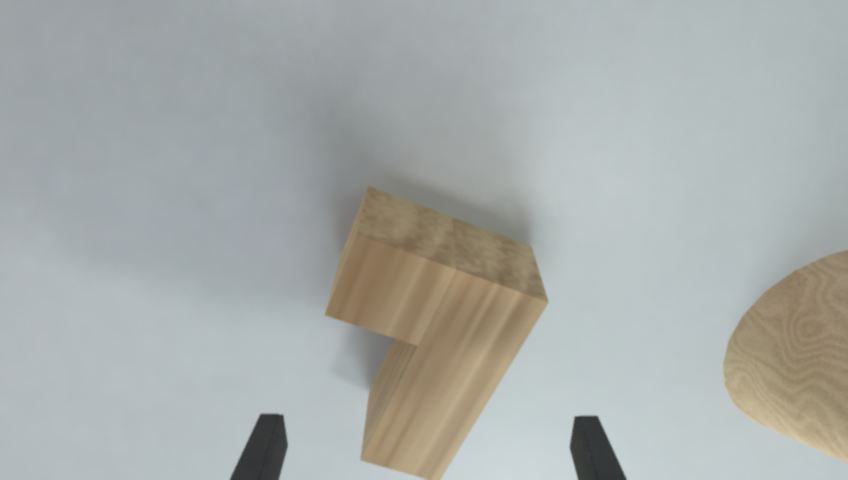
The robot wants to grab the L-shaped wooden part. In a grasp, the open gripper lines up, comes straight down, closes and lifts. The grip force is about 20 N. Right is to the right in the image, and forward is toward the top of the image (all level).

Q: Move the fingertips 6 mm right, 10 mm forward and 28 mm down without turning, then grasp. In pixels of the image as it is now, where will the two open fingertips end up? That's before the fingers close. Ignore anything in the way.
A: [321, 336] and [575, 337]

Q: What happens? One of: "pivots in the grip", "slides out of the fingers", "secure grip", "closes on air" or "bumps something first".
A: secure grip
